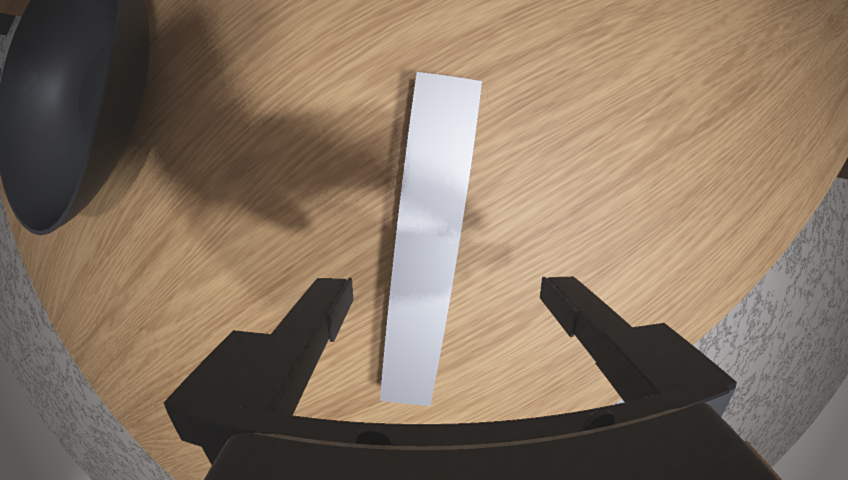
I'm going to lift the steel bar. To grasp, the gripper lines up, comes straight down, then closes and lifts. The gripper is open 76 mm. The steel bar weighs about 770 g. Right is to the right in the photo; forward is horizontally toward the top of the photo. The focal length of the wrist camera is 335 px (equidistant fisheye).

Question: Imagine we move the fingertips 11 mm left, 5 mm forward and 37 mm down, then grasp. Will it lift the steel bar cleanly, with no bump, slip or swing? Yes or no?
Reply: No
